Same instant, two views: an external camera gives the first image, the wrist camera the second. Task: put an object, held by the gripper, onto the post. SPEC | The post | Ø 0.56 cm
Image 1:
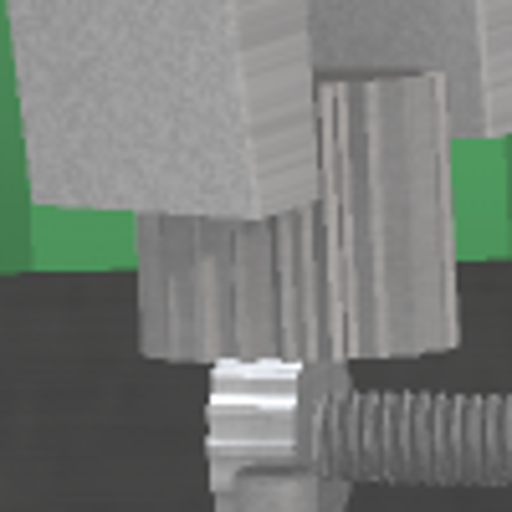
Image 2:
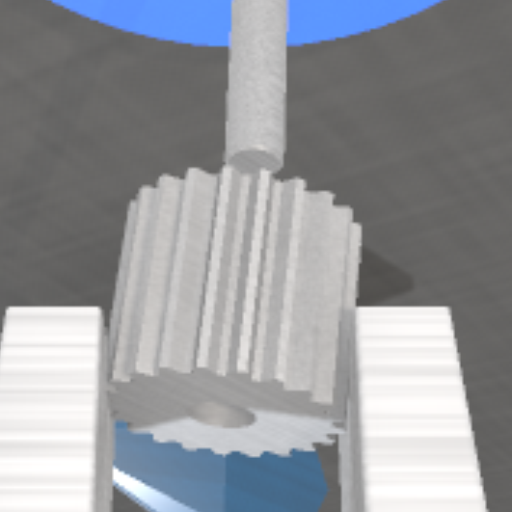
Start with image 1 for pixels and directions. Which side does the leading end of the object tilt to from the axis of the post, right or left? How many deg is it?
0.2° right
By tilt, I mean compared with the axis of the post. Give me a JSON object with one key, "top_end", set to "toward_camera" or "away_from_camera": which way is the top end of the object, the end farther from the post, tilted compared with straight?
{"top_end": "away_from_camera"}
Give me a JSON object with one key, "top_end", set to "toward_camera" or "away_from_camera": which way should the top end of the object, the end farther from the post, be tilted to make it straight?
{"top_end": "toward_camera"}
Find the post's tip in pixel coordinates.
(274, 469)
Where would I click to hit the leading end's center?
(300, 349)
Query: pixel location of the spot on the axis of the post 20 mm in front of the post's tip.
(261, 174)
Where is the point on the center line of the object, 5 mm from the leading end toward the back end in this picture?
(296, 274)
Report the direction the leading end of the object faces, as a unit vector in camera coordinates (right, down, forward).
[0.04, 1.00, -0.05]
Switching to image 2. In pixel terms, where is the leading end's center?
(244, 227)
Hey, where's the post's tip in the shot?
(254, 164)
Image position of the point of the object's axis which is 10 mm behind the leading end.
(232, 327)
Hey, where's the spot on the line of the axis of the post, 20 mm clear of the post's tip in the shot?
(247, 354)
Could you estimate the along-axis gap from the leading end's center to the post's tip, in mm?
8.2
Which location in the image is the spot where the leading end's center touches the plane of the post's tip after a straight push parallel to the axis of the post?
(247, 151)
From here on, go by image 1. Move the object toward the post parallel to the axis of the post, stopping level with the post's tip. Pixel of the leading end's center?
(305, 470)
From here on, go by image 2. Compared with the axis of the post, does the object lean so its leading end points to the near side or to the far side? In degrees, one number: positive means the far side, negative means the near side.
-3.1
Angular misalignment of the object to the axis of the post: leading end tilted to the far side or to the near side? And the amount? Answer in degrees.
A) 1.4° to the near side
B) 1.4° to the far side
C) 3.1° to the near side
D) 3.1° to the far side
C
